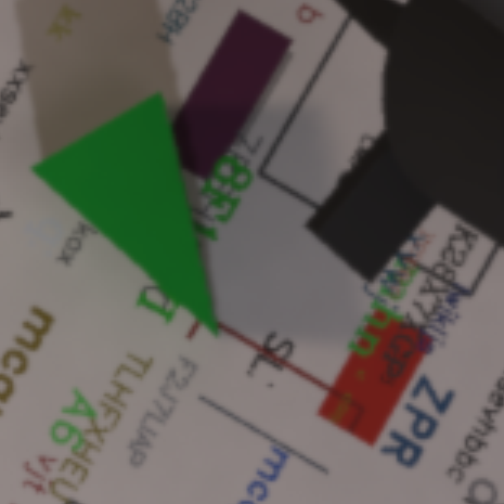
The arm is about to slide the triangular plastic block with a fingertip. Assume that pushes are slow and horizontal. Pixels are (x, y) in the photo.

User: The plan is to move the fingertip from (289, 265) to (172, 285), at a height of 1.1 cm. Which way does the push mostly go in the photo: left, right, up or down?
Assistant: left

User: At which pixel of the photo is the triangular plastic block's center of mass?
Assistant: (139, 202)

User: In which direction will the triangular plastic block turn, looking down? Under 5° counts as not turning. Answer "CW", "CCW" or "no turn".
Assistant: CW
